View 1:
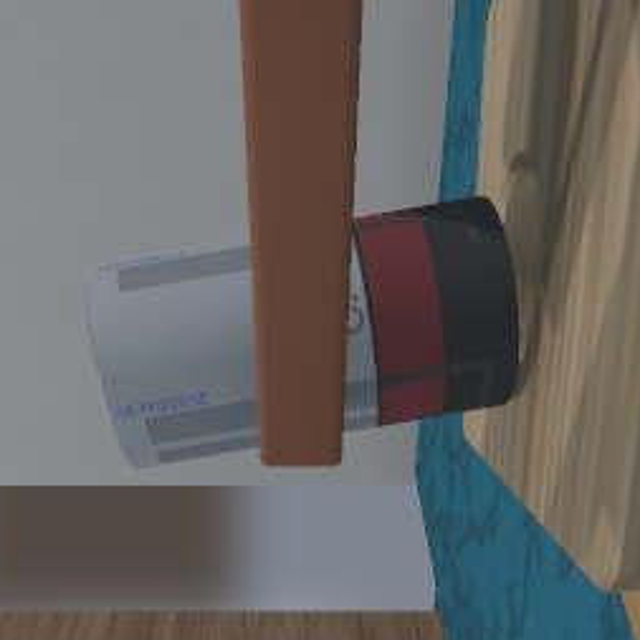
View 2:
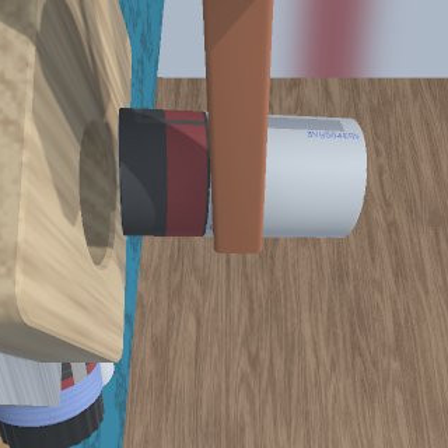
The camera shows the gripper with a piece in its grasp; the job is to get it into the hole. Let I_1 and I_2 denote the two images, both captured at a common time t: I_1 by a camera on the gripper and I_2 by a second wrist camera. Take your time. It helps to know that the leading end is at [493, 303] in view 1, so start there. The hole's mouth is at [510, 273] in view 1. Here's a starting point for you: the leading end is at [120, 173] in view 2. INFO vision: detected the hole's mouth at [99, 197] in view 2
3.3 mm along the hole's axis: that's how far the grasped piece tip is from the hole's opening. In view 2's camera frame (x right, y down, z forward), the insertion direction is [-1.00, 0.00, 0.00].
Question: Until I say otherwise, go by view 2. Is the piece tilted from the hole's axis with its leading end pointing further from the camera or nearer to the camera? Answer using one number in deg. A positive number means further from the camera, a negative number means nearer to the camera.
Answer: -10
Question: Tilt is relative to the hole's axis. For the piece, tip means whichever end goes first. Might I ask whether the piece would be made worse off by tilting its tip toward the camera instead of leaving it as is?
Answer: Yes
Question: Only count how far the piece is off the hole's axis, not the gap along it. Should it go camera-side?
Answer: Yes.
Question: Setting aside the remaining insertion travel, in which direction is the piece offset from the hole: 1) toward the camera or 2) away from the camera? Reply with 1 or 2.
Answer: 2
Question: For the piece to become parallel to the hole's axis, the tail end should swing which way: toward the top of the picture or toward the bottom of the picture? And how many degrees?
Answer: Up, 1°
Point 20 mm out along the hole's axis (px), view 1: [362, 273]
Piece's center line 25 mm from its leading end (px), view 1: [302, 336]
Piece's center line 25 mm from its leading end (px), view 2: [236, 176]
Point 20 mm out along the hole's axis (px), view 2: [197, 197]
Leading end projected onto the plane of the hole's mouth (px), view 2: [104, 173]
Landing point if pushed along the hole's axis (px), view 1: [519, 303]
